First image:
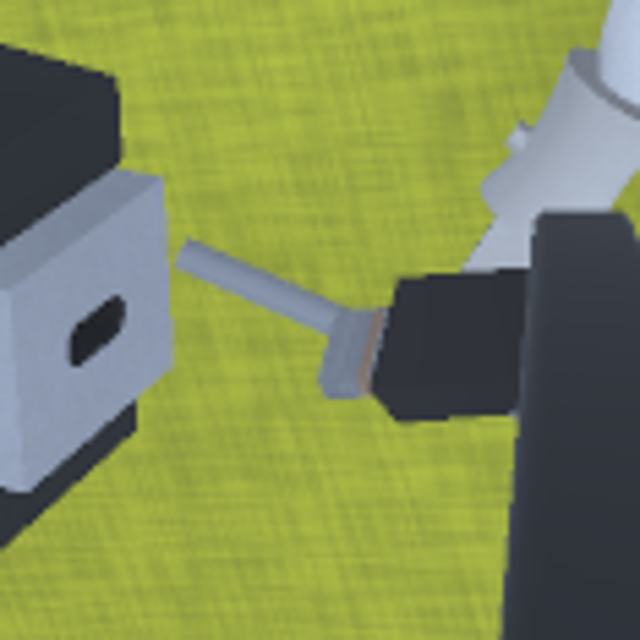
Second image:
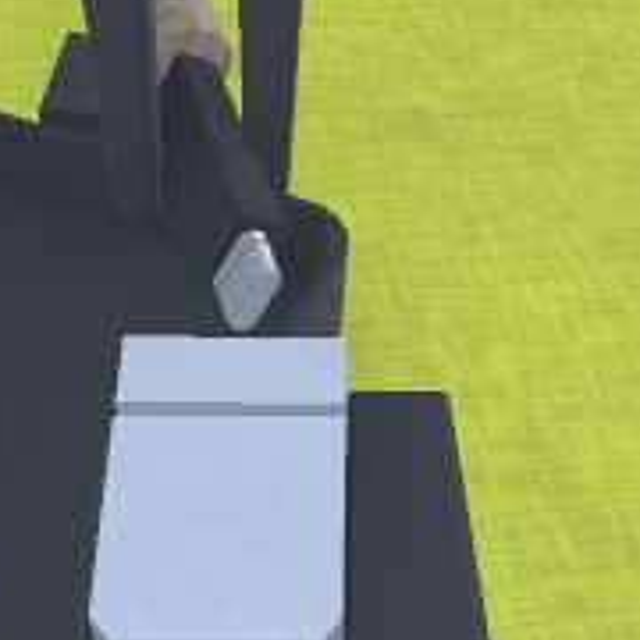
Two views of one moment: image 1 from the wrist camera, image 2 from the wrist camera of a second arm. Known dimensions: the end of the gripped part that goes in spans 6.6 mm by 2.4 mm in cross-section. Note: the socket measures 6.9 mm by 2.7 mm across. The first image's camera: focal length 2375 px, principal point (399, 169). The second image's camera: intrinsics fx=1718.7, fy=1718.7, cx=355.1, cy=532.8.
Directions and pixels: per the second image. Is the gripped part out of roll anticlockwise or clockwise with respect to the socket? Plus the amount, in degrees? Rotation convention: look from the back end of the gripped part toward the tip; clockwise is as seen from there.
31° anticlockwise
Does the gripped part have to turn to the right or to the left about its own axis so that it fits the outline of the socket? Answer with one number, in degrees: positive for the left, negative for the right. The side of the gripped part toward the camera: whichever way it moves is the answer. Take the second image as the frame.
31
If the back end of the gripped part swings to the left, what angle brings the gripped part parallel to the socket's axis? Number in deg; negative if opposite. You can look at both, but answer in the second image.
-17
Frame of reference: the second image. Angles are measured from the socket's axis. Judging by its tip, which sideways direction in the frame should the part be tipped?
Left
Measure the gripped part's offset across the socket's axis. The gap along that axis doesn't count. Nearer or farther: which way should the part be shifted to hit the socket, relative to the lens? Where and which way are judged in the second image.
Nearer
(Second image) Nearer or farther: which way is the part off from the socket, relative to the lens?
Farther
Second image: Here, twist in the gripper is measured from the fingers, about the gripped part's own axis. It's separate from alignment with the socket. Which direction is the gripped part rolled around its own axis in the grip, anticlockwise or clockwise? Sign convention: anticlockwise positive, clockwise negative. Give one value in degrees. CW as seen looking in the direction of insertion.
31
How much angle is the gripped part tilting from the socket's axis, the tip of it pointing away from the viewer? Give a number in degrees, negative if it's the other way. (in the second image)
-3
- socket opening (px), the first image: (96, 330)
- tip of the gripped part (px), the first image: (334, 355)
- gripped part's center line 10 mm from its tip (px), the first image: (465, 344)
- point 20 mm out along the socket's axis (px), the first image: (357, 391)
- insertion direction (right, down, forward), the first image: [-0.90, -0.17, 0.39]
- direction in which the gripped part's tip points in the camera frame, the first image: [-0.87, 0.11, 0.49]
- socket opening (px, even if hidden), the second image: (243, 429)
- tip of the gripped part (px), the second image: (254, 301)
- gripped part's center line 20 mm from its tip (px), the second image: (197, 145)
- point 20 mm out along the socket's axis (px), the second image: (256, 237)
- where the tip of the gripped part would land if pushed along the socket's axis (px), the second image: (244, 461)
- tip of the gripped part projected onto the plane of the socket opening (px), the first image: (123, 307)
